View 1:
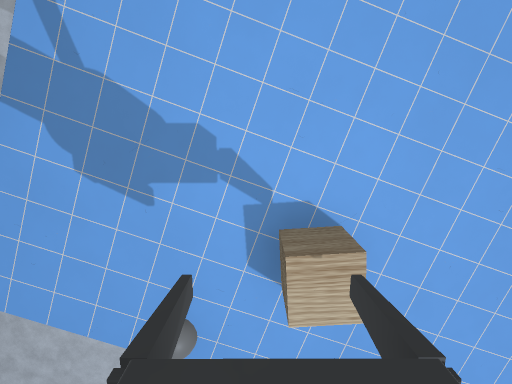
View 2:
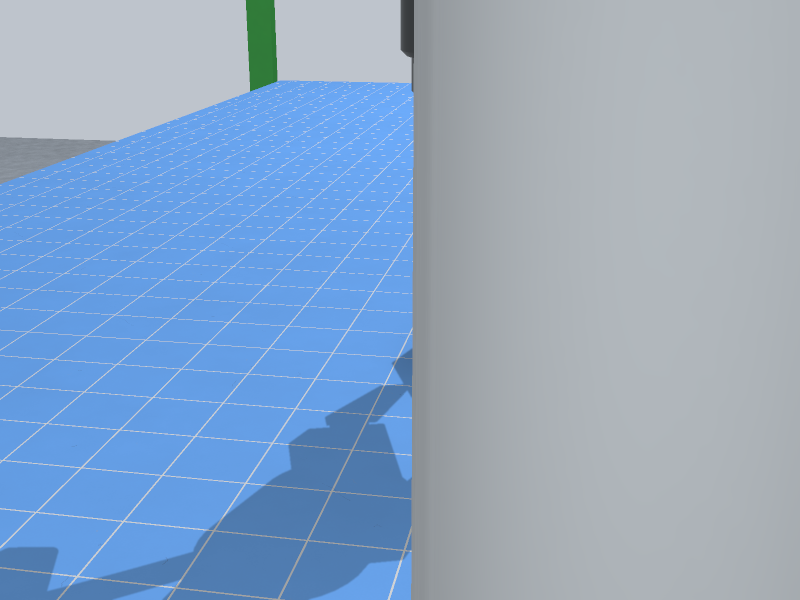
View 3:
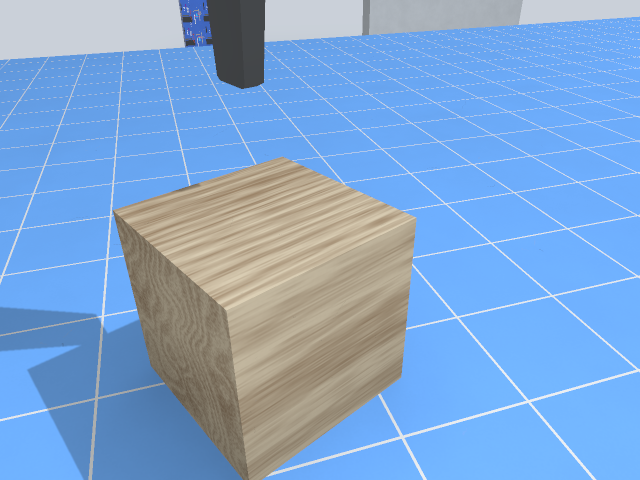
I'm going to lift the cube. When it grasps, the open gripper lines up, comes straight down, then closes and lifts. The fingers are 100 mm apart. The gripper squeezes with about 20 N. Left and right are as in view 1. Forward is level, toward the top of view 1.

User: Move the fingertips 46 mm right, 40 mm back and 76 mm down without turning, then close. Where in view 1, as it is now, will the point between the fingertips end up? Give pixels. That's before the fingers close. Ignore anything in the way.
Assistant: [315, 280]

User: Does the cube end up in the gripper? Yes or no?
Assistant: Yes

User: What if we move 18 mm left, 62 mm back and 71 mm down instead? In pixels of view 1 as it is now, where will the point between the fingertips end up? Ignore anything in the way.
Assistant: [246, 304]
